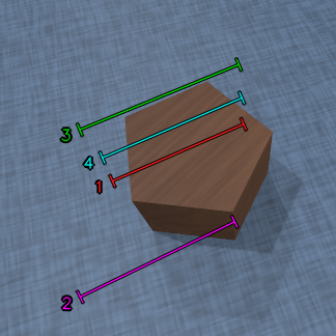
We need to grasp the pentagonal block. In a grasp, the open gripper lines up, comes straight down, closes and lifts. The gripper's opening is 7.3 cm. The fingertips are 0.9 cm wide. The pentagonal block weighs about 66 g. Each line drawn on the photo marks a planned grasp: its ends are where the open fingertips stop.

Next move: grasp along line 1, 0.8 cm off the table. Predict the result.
It's held firmly, and lifts cleanly.
